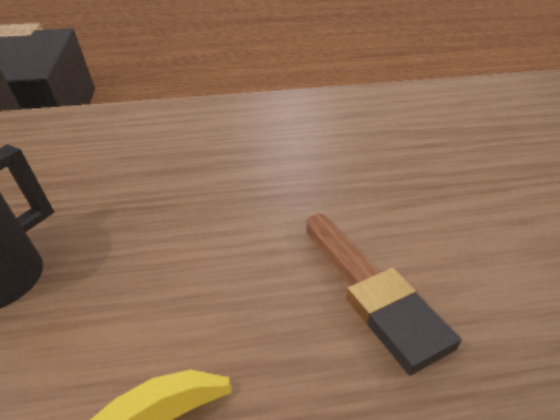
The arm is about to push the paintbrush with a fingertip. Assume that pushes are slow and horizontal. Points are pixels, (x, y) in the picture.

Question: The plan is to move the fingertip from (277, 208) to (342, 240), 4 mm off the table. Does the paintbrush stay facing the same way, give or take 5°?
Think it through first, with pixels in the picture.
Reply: In the picture, it goes mostly right.
The center of mass is at (374, 289).
The push's line passes above the center of mass.
Pushing right, above the center of mass, turns it clockwise.
Answer: No.
